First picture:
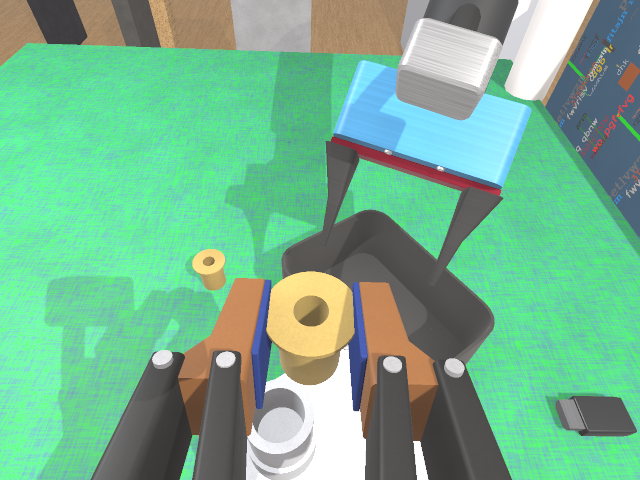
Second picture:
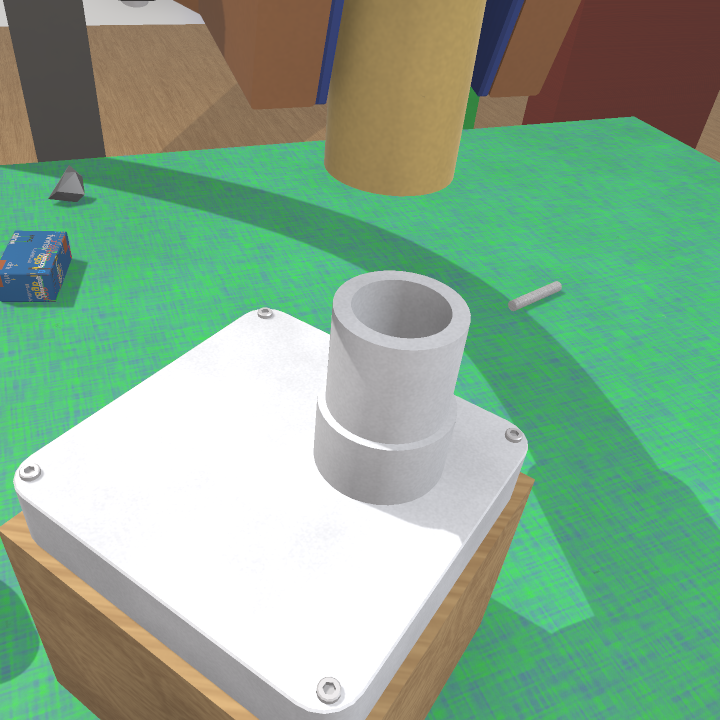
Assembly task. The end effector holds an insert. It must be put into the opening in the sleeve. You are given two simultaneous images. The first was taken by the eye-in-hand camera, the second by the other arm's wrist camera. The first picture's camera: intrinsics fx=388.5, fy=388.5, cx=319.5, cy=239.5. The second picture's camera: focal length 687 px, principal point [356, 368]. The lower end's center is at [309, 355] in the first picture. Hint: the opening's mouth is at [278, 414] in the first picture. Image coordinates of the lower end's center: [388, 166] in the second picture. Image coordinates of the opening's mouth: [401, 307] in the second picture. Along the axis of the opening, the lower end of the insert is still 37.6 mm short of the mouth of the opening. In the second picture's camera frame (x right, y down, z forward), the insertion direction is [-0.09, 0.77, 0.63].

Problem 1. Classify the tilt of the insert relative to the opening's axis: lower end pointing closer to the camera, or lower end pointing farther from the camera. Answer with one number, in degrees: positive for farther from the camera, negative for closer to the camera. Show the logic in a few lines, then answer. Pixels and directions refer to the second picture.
Lower end at [388, 166]
20 mm back along its center line: [404, 40]
If it were straight, that would be at [404, 40]
The difference has a component of 0.0 px closer to the camera
At about 1.75 px/mm, that's 0.0 / 1.75 = 0.0 mm
Its tail end leans asin(0.0 / 20) = 0° that way
Answer: 0
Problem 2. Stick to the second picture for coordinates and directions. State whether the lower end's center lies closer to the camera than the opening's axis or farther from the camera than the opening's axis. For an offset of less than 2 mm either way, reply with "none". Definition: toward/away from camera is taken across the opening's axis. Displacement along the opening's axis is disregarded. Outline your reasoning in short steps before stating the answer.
The second picture: lower end at [388, 166], opening at [401, 307]
The first picture: lower end at [309, 355], opening at [278, 414]
Let g be the gap along the axis, d the offset away from the second picture's camera, and s the offset to the right in the second picture
s ≈ -6.2 mm
In the second picture it looks 23.1 mm out along the axis: 0.83 g + 0.56 d + 0.01 s = 23.1
In the first picture it looks 17.4 mm out along the axis: 0.29 g - 0.71 d + 0.64 s = 17.4
Solving: g = 37.8 mm, d = -14.7 mm
Answer: closer
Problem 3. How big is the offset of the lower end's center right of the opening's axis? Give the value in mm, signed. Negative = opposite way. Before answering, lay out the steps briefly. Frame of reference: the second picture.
Lower end at [388, 166], opening at [401, 307]
Gap along the axis ≈ 37.6 mm
Pushed straight in, it lands at [367, 342]
Its miss has a component of 29.2 px left
Scale that way ≈ 4.72 px/mm
Offset = 29.2 / 4.72 = 6.2 mm
Answer: -6.2
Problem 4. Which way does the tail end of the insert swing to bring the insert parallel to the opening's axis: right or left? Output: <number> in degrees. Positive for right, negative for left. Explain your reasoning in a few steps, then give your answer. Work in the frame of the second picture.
Lower end at [388, 166]
20 mm back along its center line: [404, 40]
If it were straight, that would be at [404, 40]
The difference has a component of 0.0 px right
At about 6.62 px/mm, that's 0.0 / 6.62 = 0.0 mm
Its tail end leans asin(0.0 / 20) = 0° that way
Answer: 0
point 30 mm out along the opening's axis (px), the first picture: [275, 388]
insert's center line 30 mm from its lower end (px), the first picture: [311, 314]
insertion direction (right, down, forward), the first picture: [-0.03, 0.65, 0.76]
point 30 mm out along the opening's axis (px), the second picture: [421, 178]
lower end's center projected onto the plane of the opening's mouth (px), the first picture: [308, 392]
